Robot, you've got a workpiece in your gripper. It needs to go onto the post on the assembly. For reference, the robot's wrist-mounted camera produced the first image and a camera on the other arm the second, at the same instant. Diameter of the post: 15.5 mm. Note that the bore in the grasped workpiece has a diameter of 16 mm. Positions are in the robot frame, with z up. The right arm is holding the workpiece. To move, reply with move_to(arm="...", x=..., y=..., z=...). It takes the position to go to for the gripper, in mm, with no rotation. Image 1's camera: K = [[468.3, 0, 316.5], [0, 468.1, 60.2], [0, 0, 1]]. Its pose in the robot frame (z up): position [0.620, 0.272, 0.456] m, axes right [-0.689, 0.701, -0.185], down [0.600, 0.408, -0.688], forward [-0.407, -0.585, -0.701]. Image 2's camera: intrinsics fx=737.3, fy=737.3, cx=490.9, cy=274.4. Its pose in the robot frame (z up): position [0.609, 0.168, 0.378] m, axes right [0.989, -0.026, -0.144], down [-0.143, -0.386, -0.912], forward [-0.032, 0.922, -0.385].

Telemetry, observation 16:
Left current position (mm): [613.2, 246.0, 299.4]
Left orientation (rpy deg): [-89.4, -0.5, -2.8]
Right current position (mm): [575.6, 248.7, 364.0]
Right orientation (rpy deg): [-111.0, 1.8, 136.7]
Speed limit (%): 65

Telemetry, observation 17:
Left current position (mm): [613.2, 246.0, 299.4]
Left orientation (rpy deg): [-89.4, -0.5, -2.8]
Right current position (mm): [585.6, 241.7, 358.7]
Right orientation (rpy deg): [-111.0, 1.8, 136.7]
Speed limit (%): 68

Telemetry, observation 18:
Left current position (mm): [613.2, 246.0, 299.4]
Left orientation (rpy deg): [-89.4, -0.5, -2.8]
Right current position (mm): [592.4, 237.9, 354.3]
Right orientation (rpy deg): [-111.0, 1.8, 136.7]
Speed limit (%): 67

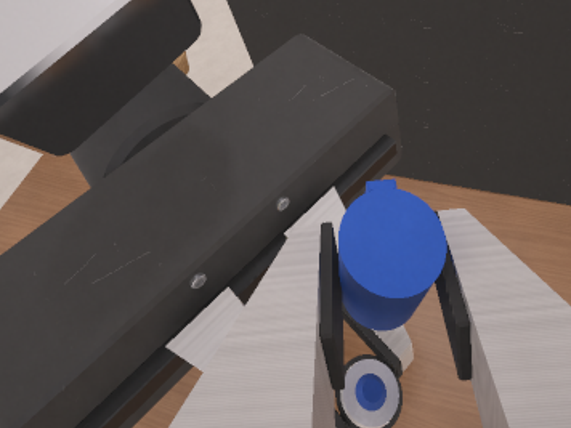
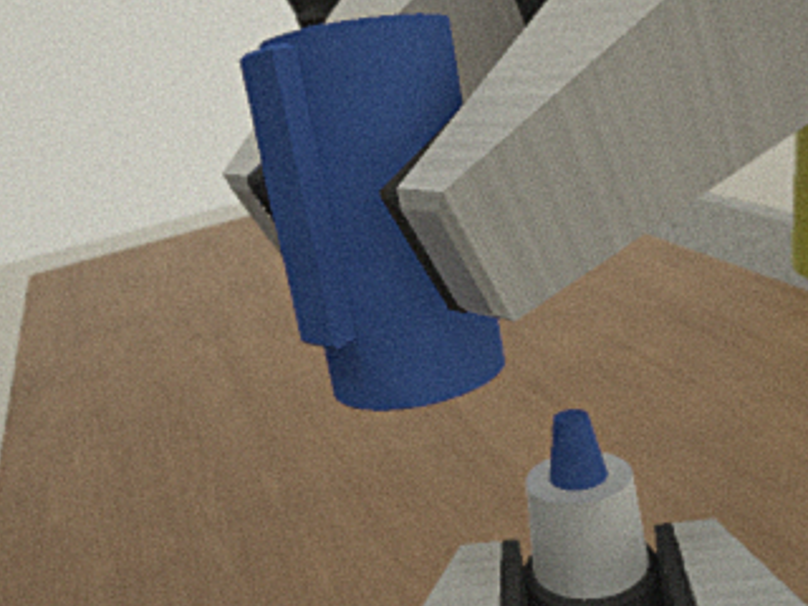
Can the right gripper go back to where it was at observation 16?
move_to(arm="right", x=575.6, y=248.7, z=364.0)
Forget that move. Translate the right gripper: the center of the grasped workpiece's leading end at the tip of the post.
move_to(arm="right", x=608.8, y=247.5, z=340.0)
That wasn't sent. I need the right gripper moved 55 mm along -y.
move_to(arm="right", x=592.4, y=182.9, z=354.3)
